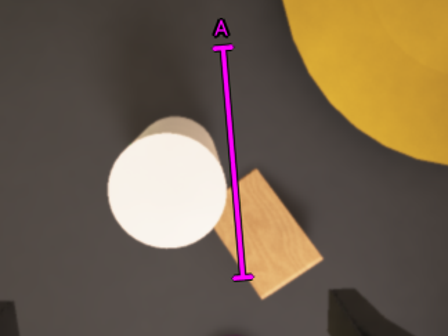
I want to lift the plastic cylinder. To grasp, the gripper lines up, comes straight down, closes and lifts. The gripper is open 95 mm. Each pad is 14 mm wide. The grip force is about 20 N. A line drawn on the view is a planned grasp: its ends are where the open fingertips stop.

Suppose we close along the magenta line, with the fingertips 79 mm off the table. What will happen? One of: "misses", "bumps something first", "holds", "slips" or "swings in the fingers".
slips
